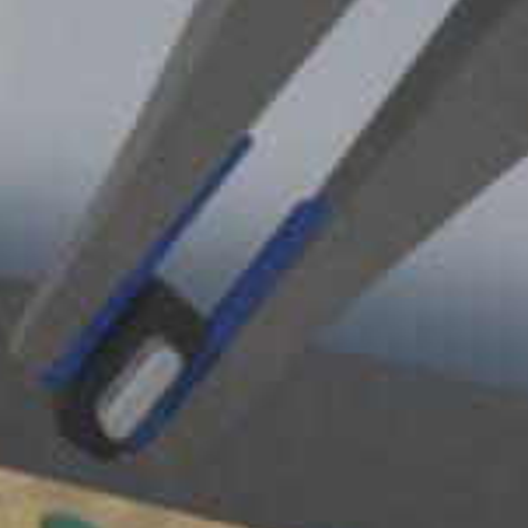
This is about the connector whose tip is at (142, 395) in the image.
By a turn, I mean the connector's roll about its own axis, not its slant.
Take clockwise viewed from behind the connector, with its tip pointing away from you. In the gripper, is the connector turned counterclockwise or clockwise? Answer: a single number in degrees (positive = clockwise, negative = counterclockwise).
4
